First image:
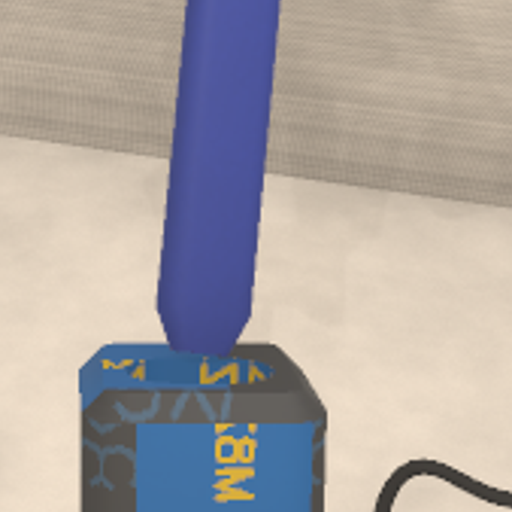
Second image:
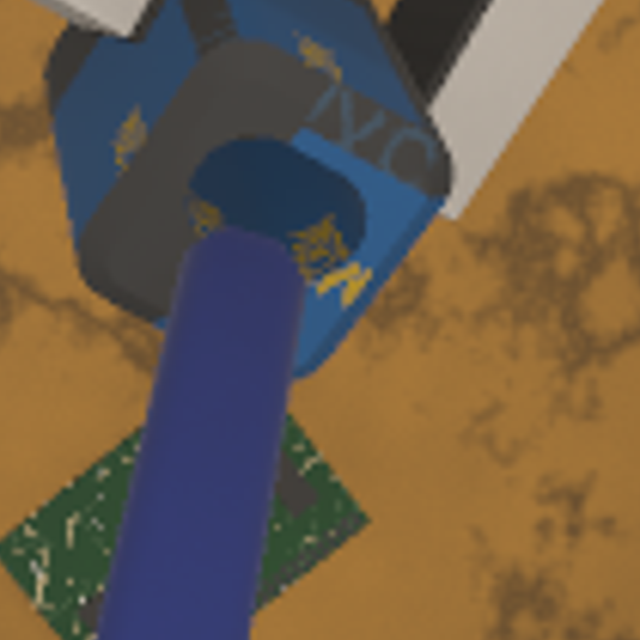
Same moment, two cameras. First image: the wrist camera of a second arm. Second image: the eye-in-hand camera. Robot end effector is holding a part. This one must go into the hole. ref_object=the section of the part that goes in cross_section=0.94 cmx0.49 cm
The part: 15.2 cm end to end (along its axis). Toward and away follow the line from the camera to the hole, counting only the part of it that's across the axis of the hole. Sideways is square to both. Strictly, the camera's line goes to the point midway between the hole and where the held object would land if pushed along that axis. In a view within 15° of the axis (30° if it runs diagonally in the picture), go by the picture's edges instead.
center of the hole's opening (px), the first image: (199, 370)
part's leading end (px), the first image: (199, 353)
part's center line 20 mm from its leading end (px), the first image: (219, 146)
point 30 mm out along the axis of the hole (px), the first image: (204, 44)
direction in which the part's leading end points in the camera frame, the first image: [-0.10, 0.99, -0.07]
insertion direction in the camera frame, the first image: [0.00, 0.99, 0.17]
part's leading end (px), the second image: (249, 249)
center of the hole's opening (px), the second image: (276, 210)
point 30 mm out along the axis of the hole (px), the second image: (337, 386)
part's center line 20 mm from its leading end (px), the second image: (219, 399)
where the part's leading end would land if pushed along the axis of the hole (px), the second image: (248, 245)
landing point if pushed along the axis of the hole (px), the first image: (199, 361)

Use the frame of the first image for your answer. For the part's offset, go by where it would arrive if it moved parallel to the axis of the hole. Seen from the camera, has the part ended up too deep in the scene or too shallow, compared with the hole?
Too deep

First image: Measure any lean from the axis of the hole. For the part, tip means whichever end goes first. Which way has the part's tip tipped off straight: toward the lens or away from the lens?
Toward the lens, by 14°.

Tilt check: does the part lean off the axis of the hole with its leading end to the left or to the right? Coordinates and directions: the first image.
left

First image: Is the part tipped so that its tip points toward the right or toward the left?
Its tip points toward the left.

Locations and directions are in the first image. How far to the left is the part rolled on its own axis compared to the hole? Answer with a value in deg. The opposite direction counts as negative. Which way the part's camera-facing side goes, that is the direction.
-15

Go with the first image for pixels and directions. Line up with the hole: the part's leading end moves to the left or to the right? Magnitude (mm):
0.1 mm right

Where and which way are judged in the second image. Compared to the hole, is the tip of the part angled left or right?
Right.

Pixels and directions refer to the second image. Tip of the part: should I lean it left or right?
Left.
